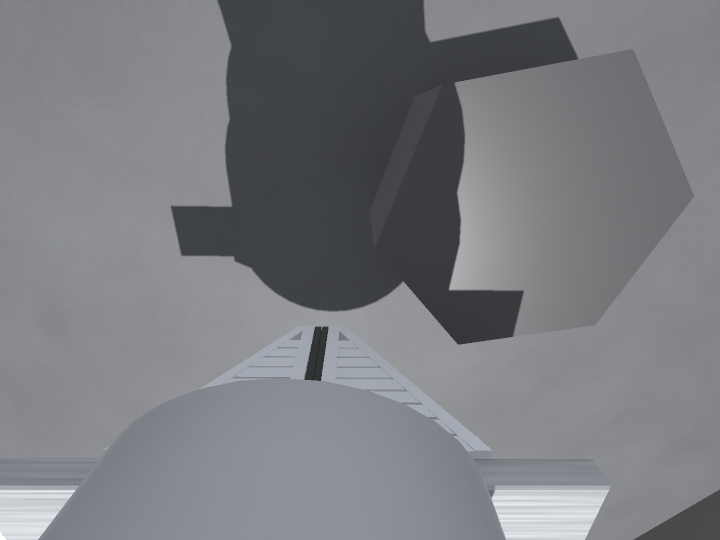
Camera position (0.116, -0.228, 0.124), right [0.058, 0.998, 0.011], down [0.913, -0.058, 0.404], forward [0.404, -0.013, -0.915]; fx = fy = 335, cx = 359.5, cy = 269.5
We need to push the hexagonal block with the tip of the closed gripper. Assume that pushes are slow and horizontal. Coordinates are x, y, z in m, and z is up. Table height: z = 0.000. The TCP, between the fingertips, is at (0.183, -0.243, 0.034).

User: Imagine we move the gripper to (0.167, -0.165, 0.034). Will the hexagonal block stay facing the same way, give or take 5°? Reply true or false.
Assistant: false

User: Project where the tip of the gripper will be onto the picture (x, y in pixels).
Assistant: (573, 292)

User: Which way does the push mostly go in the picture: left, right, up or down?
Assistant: right

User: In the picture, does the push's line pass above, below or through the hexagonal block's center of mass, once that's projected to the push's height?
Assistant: Below it
